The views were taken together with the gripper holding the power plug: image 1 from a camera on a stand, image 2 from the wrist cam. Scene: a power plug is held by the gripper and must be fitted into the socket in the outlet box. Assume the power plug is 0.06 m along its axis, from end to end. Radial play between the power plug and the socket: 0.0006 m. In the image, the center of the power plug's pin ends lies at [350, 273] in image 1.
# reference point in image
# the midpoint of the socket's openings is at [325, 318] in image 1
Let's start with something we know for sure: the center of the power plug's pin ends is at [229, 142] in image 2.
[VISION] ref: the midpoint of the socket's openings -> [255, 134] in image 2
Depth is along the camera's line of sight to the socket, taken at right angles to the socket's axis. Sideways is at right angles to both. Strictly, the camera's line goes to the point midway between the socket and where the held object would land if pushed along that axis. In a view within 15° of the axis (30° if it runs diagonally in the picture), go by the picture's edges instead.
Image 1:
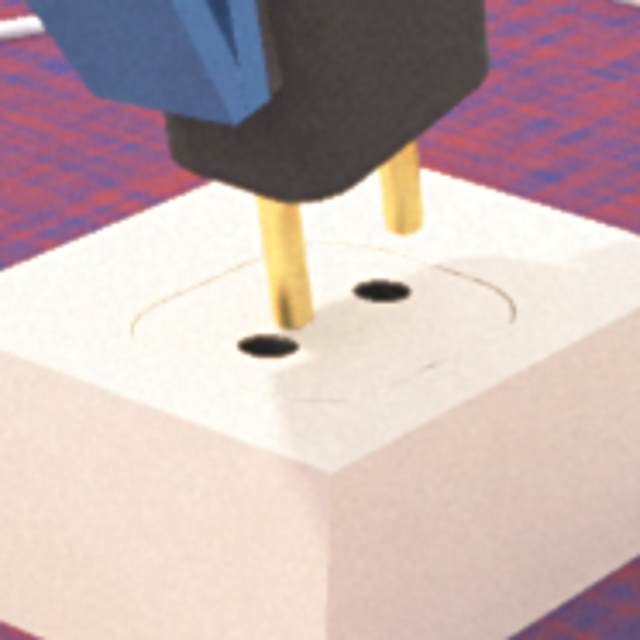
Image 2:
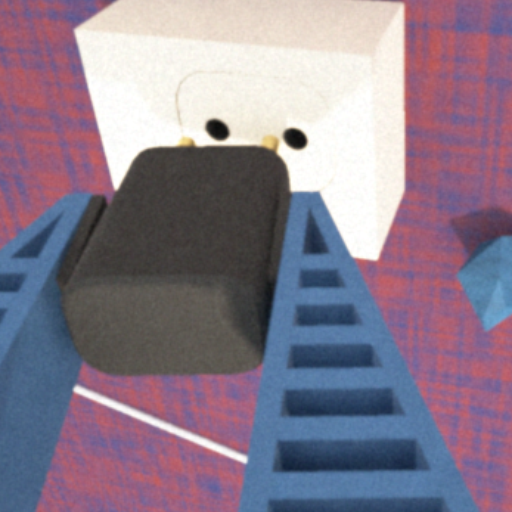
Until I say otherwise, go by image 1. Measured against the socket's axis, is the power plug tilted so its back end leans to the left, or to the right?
Left

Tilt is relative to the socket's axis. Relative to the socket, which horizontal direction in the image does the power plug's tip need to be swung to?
Left

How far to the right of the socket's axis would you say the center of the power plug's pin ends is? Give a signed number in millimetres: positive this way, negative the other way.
2

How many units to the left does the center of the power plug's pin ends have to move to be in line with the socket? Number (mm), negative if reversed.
2

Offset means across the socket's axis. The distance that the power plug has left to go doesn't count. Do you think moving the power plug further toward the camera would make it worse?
No

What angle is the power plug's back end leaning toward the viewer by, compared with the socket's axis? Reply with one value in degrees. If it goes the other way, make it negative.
11

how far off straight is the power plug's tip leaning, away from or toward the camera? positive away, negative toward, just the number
+11°
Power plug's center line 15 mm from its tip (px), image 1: [335, 146]
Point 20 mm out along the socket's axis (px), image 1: [333, 128]
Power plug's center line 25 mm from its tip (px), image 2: [207, 206]
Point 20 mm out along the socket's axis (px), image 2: [219, 182]
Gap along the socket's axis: 3 mm
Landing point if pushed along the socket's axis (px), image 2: [234, 136]
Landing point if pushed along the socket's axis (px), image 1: [349, 299]

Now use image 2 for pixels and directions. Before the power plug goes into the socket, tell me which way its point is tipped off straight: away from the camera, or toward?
Away

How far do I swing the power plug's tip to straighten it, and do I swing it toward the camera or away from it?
9°, toward the camera

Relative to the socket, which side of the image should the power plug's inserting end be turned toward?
Right
